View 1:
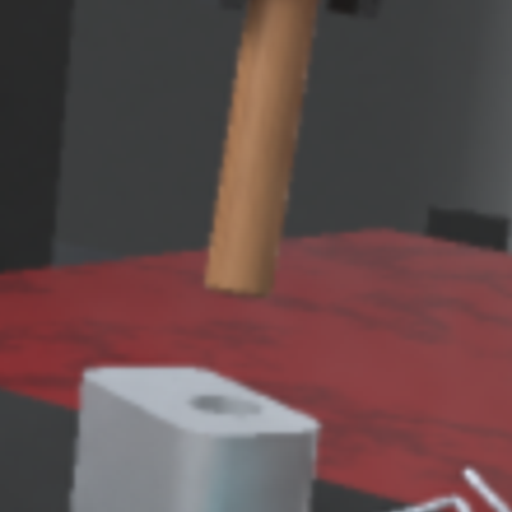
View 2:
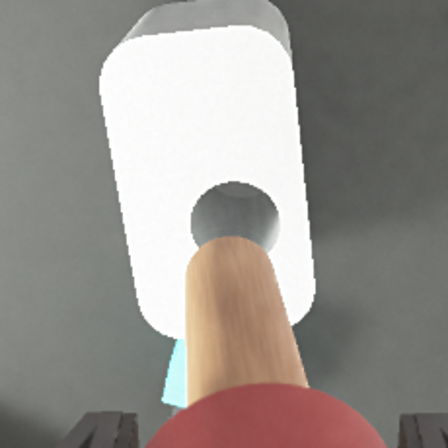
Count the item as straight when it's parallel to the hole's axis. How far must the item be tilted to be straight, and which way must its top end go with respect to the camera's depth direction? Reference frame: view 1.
6.1 degrees, top end toward the camera

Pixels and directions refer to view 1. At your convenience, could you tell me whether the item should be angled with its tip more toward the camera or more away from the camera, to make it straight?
Away

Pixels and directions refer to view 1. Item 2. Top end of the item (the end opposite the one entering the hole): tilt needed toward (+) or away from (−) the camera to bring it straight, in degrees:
6.1°

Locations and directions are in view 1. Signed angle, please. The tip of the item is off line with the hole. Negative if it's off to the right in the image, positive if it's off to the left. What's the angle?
2.7°

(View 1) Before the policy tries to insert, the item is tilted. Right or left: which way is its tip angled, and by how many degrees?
Left, 2.7 degrees
